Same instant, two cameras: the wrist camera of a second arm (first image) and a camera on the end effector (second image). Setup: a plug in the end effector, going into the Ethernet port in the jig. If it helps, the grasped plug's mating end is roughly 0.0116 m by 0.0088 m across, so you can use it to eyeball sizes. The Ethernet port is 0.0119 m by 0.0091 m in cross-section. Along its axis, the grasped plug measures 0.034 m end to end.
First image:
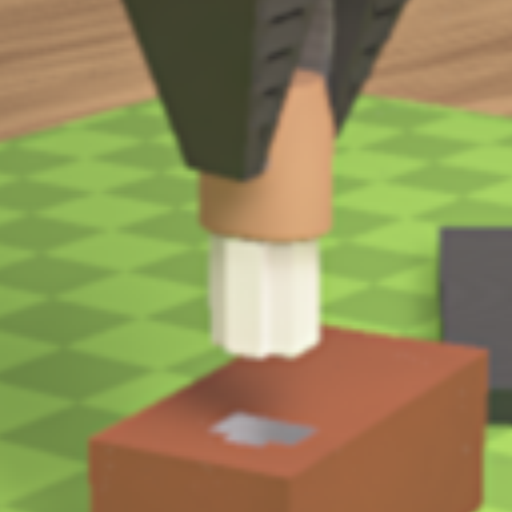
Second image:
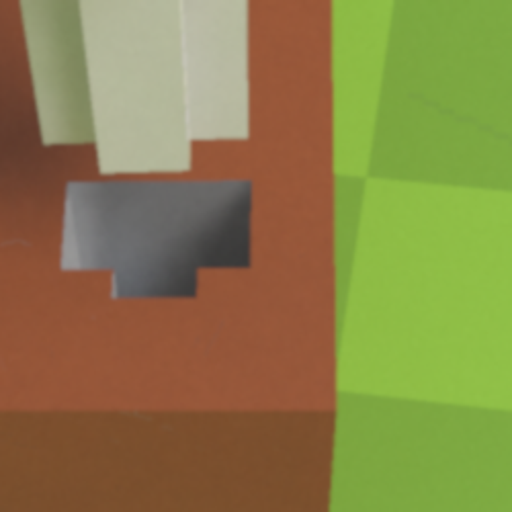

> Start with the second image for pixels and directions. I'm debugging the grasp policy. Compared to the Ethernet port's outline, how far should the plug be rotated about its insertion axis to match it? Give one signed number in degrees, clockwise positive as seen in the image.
2°
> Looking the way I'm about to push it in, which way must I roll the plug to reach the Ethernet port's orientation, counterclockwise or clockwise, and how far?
Clockwise, 2°.
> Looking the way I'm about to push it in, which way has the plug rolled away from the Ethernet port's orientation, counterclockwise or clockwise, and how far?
Counterclockwise, 2°.
